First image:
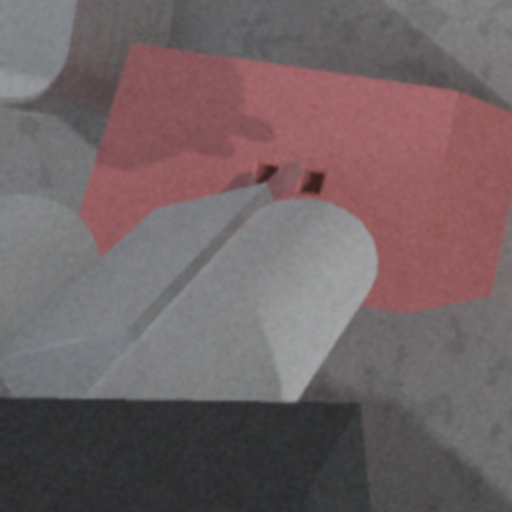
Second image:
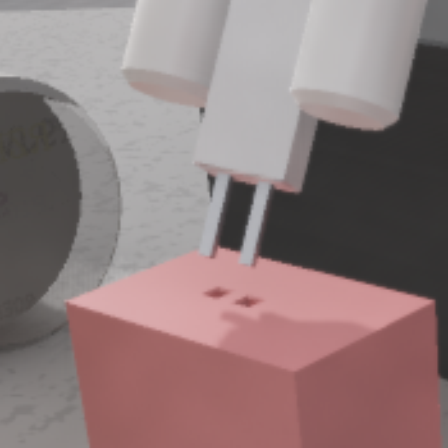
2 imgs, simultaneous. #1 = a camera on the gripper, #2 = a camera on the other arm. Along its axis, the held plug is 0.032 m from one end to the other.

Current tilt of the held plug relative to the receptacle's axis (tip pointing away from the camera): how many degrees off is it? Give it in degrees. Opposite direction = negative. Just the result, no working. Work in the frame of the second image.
-24
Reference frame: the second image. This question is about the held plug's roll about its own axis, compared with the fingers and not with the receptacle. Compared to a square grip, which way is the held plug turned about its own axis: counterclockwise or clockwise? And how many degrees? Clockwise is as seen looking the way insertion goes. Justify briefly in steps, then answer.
Across its tip, its midline runs from [200, 255] to [253, 266]
Square in the fingers, that would run from [204, 256] to [249, 265]
So it's rolled about 15° counterclockwise
Answer: Counterclockwise, 15°
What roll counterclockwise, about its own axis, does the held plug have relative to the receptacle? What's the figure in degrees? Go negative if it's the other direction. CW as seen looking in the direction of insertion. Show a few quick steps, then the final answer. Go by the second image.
Across its tip, its midline runs from [200, 255] to [253, 266]
Matched to the receptacle, that would run from [206, 257] to [247, 264]
So it's rolled about 22° counterclockwise
Answer: 22
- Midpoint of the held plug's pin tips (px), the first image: [270, 173]
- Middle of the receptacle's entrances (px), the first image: [287, 178]
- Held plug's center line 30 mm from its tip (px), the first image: [93, 357]
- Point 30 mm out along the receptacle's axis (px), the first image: [132, 162]
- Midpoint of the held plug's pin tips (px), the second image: [226, 261]
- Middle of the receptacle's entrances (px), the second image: [233, 296]
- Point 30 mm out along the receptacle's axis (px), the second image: [203, 32]
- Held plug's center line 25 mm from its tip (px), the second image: [278, 46]
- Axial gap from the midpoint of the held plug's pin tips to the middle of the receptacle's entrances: 4.5 mm
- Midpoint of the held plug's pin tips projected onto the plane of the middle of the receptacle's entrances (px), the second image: [230, 297]
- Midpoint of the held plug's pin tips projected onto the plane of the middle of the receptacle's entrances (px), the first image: [288, 175]
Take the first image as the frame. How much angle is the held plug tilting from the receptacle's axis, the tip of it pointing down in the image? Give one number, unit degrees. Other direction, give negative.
-31
